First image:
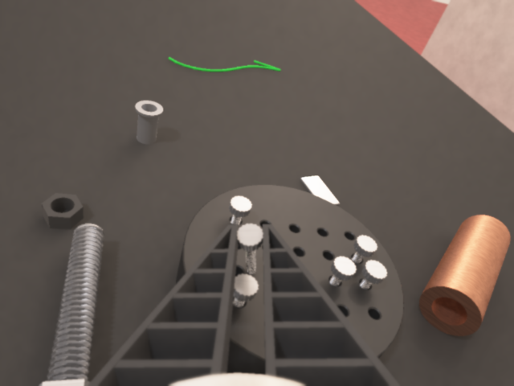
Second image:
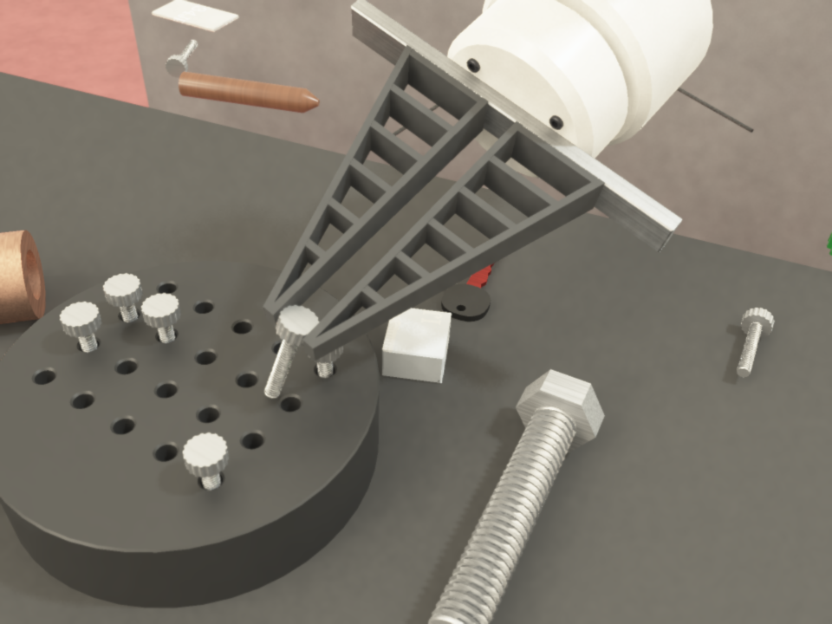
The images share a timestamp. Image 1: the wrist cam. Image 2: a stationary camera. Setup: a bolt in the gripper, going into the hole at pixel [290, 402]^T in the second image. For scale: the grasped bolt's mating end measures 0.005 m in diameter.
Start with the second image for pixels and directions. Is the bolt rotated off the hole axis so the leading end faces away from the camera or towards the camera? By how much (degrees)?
away, 5 deg
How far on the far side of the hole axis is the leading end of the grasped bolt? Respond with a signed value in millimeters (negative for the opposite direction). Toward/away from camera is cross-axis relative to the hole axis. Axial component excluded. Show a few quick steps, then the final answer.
The second image: leading end at [271, 392], hole at [290, 402]
The first image: leading end at [251, 270], hole at [237, 270]
Let g be the gap along the axis, d the offset away from the second image's camera, and s the offset to the right in the second image
s ≈ -5.5 mm
In the second image it looks 3.9 mm out along the axis: 0.67 g + 0.74 d + 0.01 s = 3.9
In the first image it looks 2.6 mm out along the axis: 0.64 g - 0.36 d - 0.68 s = 2.6
Solving: g = 0.8 mm, d = 4.6 mm
Answer: 4.6
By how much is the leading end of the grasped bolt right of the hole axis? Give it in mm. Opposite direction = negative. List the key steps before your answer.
Leading end at [271, 392], hole at [290, 402]
Gap along the axis ≈ 0.9 mm
Pushed straight in, it lands at [272, 394]
Its miss has a component of 17.5 px left
Scale that way ≈ 3.19 px/mm
Offset = 17.5 / 3.19 = 5.5 mm
Answer: -5.5
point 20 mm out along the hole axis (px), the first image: [247, 245]
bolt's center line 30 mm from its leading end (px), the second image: [296, 329]
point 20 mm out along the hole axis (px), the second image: [286, 358]
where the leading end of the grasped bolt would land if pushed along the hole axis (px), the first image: [251, 271]
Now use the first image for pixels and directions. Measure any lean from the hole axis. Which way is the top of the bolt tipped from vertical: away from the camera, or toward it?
toward
